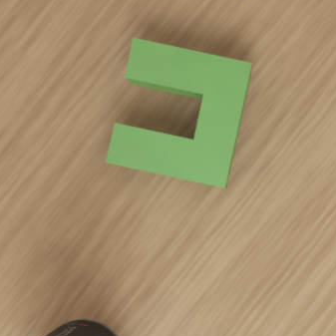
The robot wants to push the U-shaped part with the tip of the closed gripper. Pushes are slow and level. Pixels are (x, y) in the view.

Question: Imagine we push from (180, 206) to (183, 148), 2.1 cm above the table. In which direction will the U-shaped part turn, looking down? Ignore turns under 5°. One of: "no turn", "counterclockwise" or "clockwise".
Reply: no turn
